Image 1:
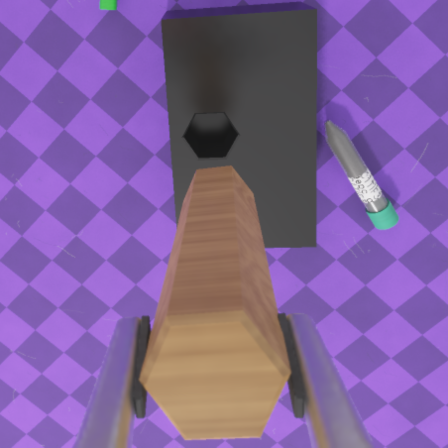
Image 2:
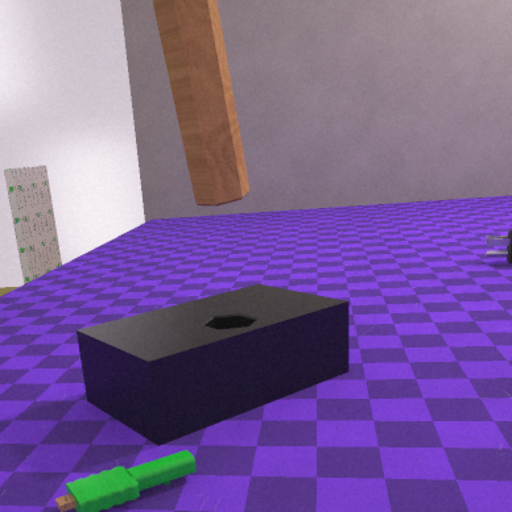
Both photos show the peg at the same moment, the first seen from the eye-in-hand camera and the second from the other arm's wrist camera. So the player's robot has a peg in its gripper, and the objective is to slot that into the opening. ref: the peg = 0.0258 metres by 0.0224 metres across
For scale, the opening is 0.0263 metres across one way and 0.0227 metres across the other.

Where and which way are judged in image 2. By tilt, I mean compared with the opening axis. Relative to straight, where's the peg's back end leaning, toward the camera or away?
It's leaning toward the camera.

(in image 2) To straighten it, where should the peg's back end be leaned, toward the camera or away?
It should be leaned away from the camera.

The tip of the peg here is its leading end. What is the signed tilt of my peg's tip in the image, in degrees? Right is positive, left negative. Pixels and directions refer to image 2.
7°

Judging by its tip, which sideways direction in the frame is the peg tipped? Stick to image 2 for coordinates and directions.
Right

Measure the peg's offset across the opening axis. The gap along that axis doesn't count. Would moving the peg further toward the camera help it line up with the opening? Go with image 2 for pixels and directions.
Yes

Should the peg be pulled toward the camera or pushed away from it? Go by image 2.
pulled

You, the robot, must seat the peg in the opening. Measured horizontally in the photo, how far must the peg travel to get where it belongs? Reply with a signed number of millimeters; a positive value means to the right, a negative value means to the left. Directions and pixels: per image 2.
-1.0 mm
